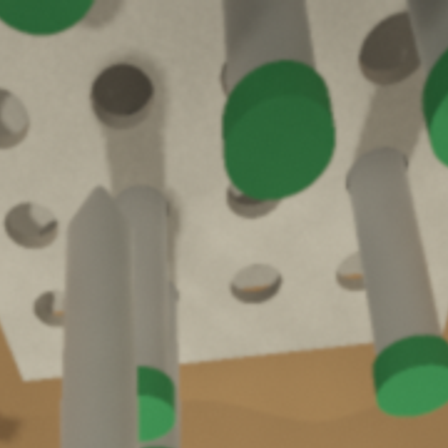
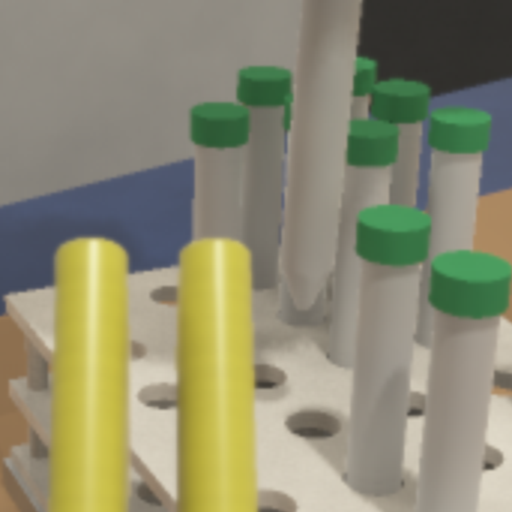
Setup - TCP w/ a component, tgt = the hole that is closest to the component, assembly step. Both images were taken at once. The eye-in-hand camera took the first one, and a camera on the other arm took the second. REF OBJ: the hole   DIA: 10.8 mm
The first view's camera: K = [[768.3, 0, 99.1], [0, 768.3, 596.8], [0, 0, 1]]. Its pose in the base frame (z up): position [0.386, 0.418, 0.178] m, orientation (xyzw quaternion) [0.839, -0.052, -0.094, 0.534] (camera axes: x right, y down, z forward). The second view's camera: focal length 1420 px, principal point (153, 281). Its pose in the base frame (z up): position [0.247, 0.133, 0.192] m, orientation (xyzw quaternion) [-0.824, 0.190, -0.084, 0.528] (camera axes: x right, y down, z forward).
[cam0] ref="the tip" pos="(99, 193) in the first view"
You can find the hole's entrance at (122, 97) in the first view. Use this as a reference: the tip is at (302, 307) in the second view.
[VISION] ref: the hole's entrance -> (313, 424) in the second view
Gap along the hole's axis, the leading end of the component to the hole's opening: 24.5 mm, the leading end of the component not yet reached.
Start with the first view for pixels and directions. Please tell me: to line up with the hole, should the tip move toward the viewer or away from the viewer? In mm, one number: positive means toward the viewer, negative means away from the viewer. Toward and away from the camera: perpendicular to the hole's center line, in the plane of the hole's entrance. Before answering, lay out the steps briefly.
The first view: tip at (99, 193), hole at (122, 97)
The second view: tip at (302, 307), hole at (313, 424)
Let g be the gap along the axis, d the offset away from the first view's camera, and s the offset to the right in the first view
s ≈ -3.1 mm
In the first view it looks 12.3 mm out along the axis: 0.53 g + 0.85 d + 0.02 s = 12.3
In the second view it looks 21.2 mm out along the axis: 0.87 g - 0.46 d + 0.16 s = 21.2
Solving: g = 24.5 mm, d = -0.8 mm
=> -0.8
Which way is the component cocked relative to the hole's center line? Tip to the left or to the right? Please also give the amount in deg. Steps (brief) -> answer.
Tip at (99, 193)
30 mm back along its center line: (99, 346)
If it were straight, that would be at (93, 342)
The difference has a component of 6.1 px to the right
At about 7.32 px/mm, that's 6.1 / 7.32 = 0.8 mm
Its back end leans asin(0.8 / 30) = 2° that way, so its tip points to the left
=> Left, 2°
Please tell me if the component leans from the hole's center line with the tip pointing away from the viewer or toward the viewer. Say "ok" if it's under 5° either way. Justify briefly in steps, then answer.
If it were straight, the component would be seen about 37° from end-on
It's seen about 38° from end-on
Its back end leans 38 - 37 = 1° away from the viewer, so its tip points toward the viewer
=> ok
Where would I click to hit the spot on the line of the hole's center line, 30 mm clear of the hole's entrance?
(119, 222)
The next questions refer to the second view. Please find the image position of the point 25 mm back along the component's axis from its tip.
(314, 180)
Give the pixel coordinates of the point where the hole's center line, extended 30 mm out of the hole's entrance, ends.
(321, 280)
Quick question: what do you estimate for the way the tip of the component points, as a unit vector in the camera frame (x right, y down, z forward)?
[-0.04, 0.91, 0.42]
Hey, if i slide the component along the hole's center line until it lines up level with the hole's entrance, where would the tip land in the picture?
(296, 424)
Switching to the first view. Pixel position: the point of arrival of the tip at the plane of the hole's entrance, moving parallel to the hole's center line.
(103, 93)
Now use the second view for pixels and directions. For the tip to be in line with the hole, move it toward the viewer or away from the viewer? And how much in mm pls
Away, 0.4 mm
